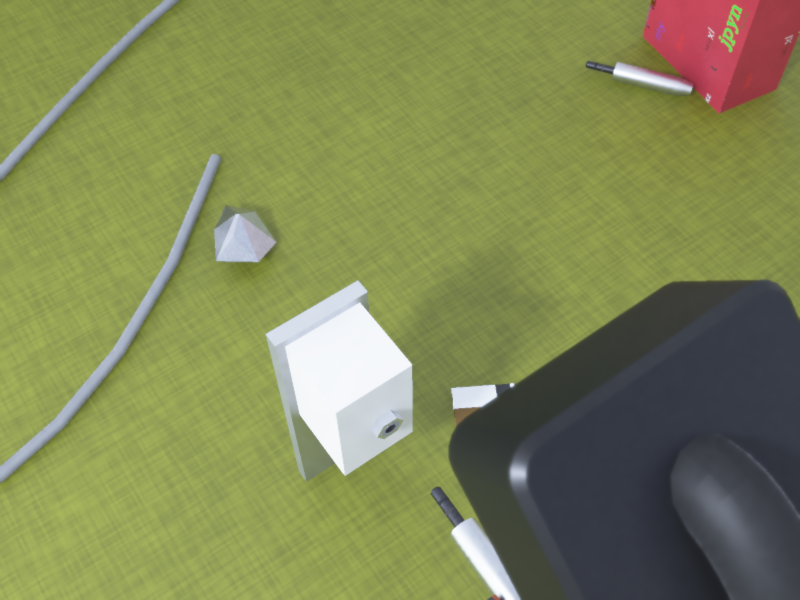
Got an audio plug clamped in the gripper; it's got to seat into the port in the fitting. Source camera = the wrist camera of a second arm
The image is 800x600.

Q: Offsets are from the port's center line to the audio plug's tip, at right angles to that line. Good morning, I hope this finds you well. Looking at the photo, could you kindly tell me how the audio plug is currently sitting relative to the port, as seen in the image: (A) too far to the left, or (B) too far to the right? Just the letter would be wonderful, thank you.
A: A
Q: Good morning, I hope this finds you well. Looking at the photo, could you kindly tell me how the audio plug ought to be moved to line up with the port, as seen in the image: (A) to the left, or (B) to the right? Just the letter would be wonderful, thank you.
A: B
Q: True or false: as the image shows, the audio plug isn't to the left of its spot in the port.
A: False
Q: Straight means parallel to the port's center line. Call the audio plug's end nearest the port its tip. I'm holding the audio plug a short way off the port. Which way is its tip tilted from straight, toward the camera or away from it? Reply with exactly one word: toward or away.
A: away
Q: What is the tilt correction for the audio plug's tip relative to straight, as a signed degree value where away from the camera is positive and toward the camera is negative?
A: -2.9°
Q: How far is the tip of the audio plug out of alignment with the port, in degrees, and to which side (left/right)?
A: 2.0 degrees, right
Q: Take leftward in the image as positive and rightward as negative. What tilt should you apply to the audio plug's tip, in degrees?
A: 2.0°
